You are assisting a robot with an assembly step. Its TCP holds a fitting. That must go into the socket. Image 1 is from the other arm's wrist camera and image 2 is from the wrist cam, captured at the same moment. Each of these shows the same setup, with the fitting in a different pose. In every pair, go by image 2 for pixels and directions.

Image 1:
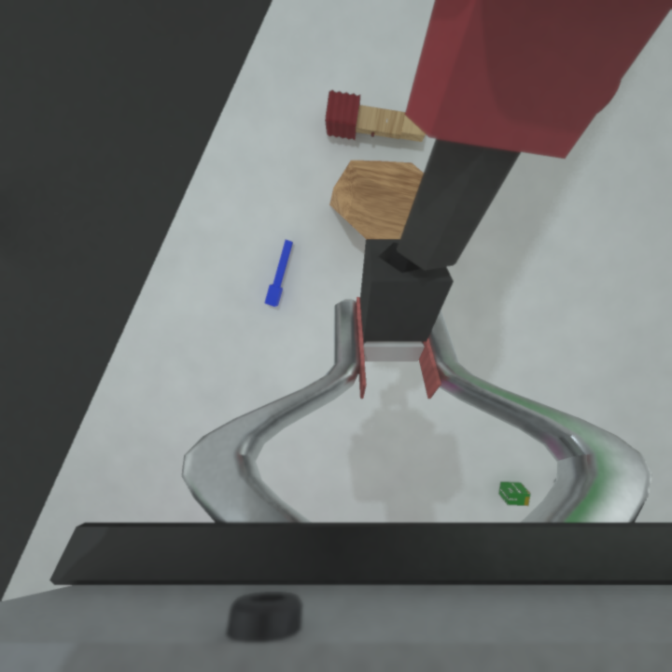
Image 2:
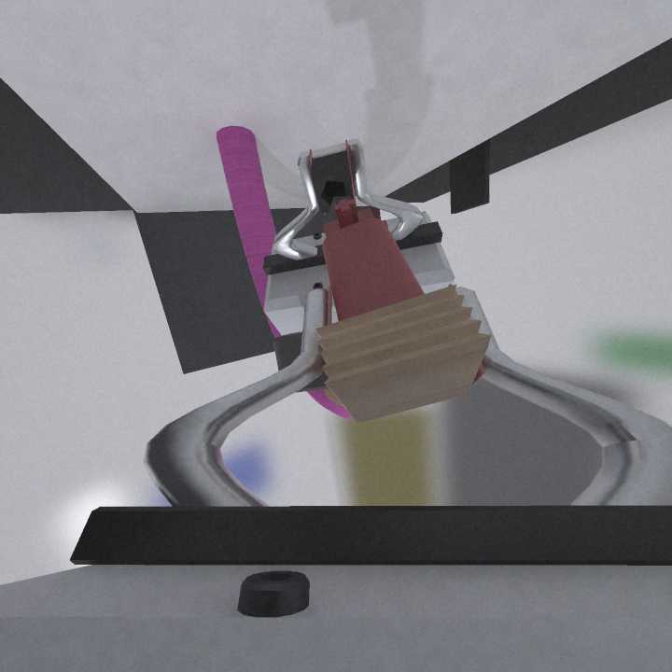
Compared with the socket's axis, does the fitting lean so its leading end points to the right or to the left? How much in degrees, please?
left, 7.7°
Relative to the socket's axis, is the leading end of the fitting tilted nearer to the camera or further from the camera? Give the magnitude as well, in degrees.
further, 0.9°
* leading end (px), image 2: (341, 207)
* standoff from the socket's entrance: 2.9 mm

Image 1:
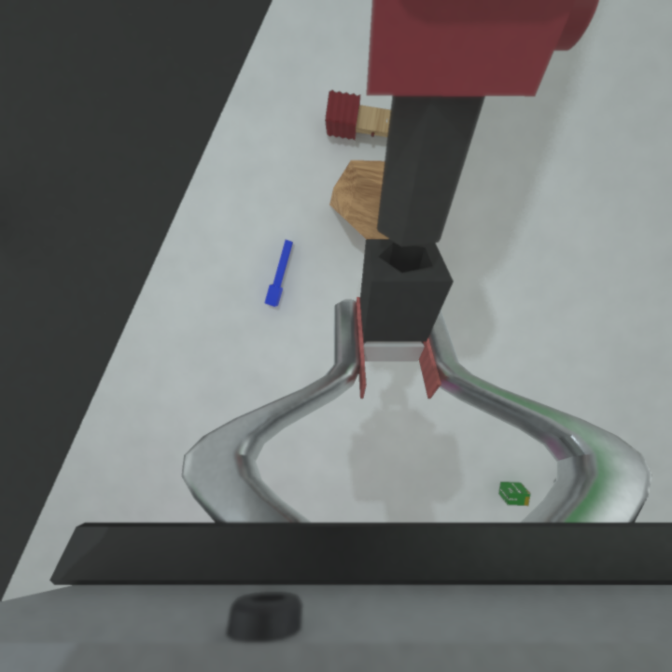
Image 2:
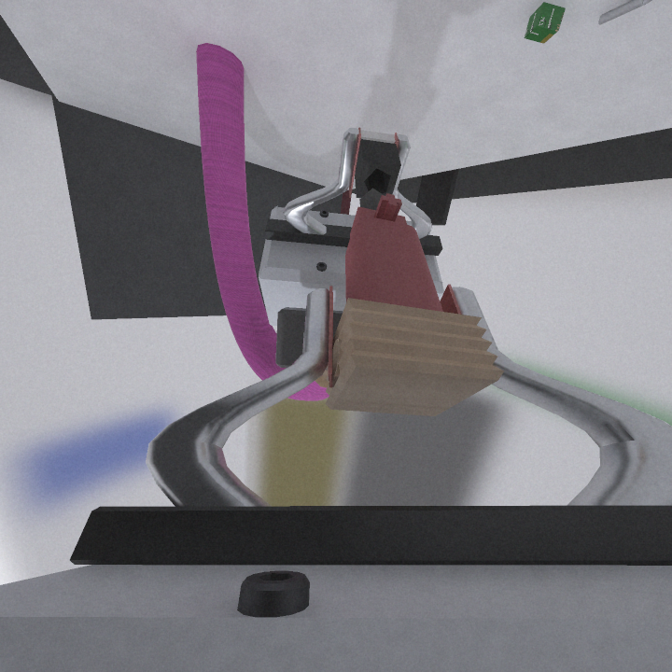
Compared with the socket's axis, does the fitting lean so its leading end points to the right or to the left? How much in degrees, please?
left, 1.3°
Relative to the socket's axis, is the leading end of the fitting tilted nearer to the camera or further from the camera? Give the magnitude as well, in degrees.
further, 3.4°
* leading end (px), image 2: (372, 201)
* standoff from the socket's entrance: 6.1 mm

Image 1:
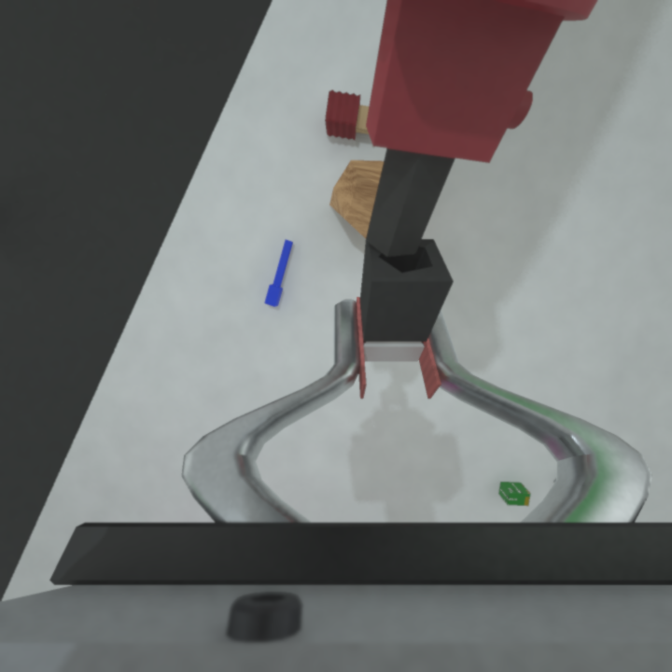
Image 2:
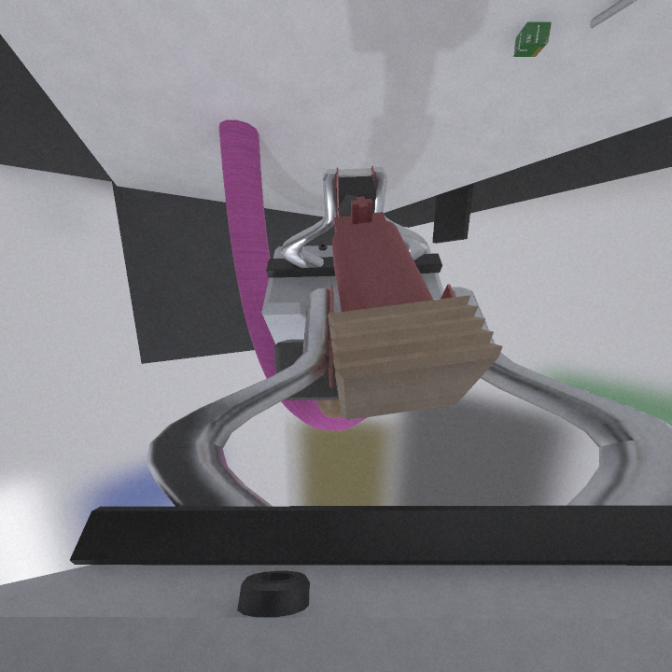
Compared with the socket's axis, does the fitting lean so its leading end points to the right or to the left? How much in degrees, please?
left, 6.9°
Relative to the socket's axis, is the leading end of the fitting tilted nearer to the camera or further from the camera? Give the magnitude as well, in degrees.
nearer, 1.3°
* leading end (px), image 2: (350, 206)
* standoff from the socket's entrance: 0.6 mm
